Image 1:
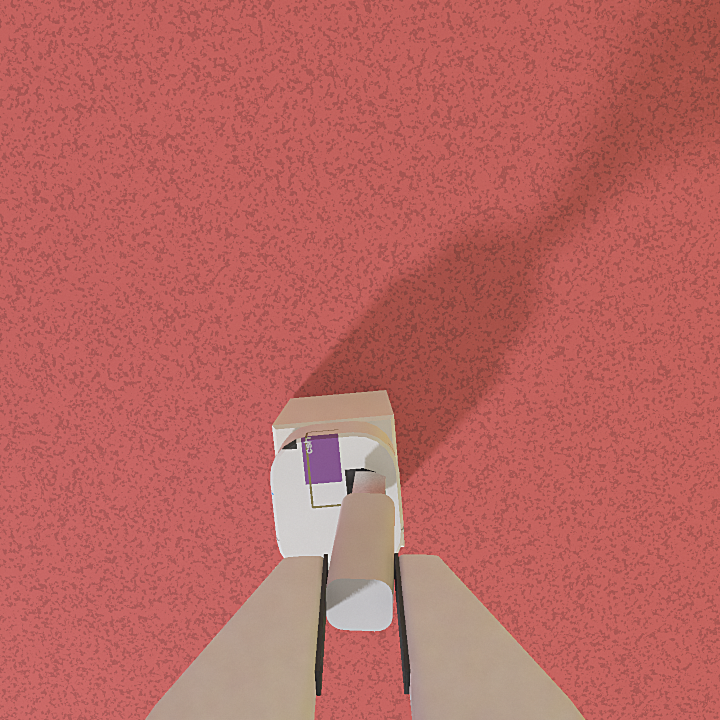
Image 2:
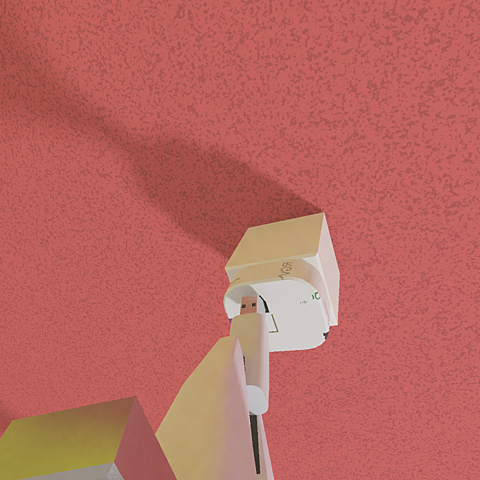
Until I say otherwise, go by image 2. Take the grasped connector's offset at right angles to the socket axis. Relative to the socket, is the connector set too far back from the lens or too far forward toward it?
Too far forward toward the lens, 1.7 mm.
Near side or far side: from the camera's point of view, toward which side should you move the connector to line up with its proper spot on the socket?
Far side
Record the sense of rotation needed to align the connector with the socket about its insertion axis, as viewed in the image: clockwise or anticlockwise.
anticlockwise
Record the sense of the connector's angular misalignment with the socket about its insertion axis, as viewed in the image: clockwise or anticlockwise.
clockwise
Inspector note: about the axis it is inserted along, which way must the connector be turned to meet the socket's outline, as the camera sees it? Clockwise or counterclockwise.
counterclockwise
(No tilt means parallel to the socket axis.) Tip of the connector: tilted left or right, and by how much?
Left by 11.0°
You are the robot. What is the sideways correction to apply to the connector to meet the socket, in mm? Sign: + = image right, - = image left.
+1.4 mm
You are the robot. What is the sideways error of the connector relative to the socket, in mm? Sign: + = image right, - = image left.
-1.4 mm
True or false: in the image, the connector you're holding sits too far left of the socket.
True
